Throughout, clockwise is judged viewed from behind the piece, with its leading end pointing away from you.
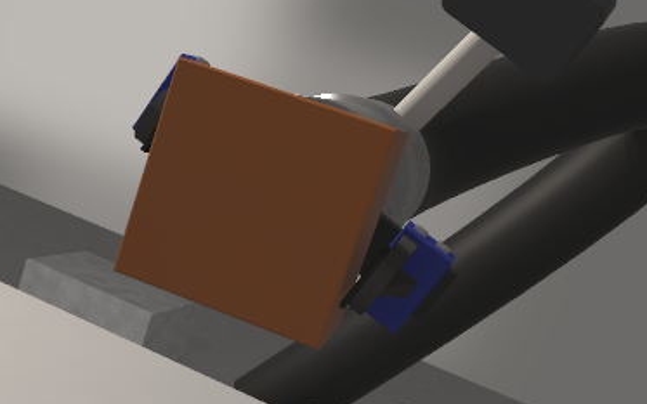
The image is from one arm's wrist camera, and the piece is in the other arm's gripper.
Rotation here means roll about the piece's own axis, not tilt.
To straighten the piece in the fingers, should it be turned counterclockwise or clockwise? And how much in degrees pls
counterclockwise, 18°
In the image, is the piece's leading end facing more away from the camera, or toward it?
toward
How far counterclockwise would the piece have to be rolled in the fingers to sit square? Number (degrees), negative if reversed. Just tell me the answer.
18
